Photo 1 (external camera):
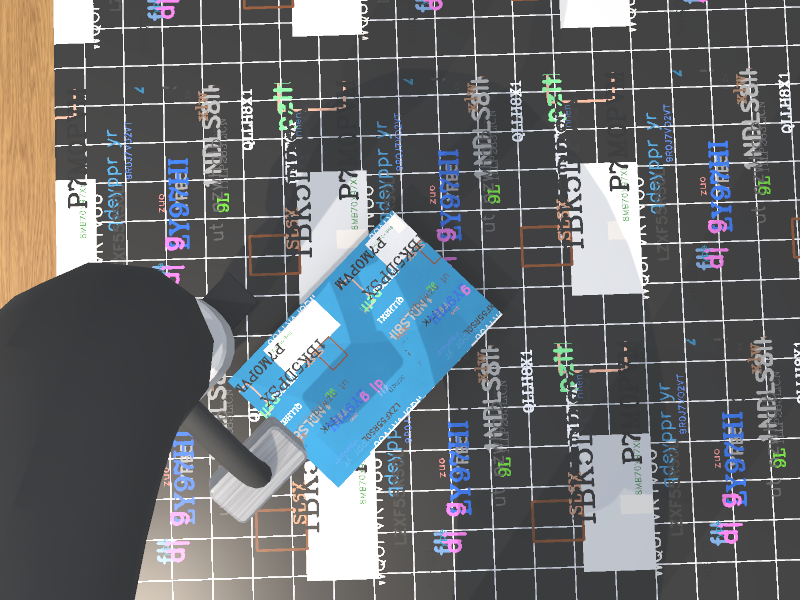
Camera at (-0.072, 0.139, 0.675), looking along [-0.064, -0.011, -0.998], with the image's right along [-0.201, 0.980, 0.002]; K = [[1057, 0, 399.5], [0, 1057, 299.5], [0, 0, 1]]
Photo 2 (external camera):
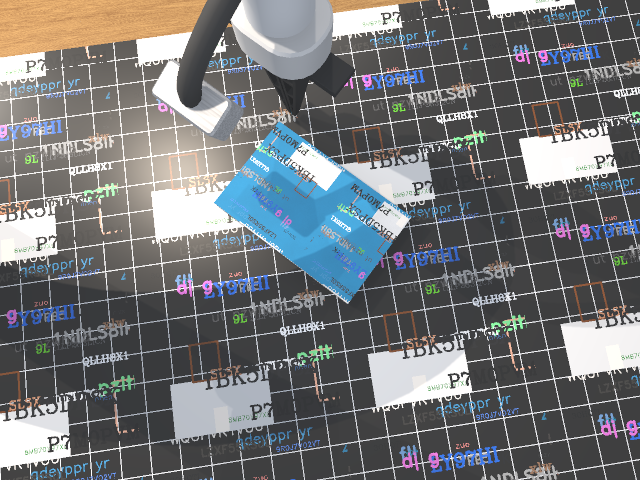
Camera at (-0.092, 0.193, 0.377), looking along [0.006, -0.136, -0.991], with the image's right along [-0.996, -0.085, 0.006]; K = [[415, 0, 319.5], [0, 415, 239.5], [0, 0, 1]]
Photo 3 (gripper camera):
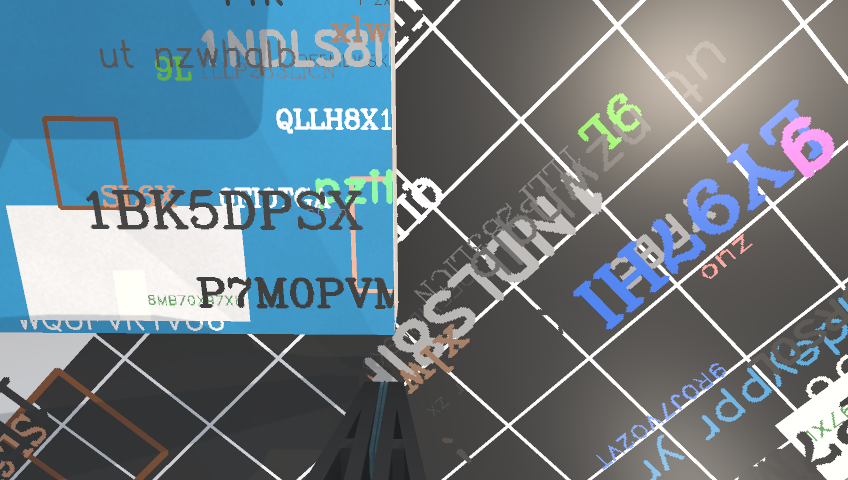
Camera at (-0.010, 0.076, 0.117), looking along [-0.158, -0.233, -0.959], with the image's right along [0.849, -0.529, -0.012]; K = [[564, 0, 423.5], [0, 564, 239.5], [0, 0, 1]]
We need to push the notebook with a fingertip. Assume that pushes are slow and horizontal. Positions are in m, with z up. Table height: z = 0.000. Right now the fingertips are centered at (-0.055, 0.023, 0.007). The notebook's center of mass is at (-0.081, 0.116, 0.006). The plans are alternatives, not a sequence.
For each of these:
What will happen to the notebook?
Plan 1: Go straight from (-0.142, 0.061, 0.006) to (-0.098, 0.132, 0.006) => It slides, and turns clockwise by about 20° (seen from above).
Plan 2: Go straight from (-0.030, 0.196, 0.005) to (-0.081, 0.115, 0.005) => It slides along with almost no turn.
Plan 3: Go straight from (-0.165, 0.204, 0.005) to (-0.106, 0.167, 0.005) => It slides, and turns clockwise by about 5° (seen from above).
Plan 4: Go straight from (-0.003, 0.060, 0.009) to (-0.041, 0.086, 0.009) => It slides along with almost no turn.
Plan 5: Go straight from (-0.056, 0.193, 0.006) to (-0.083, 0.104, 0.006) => It slides along with almost no turn.
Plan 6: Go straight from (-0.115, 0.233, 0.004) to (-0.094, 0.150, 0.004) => It slides, and turns counterclockwise by about 10° (seen from above).
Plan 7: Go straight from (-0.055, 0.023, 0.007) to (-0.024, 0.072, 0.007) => It slides, and turns counterclockwise by about 20° (seen from above).
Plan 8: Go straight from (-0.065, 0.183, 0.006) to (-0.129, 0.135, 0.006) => It slides, and turns counterclockwise by about 35° (seen from above).
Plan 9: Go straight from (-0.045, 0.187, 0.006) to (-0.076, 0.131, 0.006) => It slides along with almost no turn.
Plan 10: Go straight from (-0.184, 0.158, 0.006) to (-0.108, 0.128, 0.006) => It slides along with almost no turn.
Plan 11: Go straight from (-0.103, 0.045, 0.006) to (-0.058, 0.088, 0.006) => It slides, and turns counterclockwise by about 20° (seen from above).
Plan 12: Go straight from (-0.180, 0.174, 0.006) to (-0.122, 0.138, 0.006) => It slides along with almost no turn.
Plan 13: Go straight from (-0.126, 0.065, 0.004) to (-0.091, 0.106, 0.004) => It slides along with almost no turn.
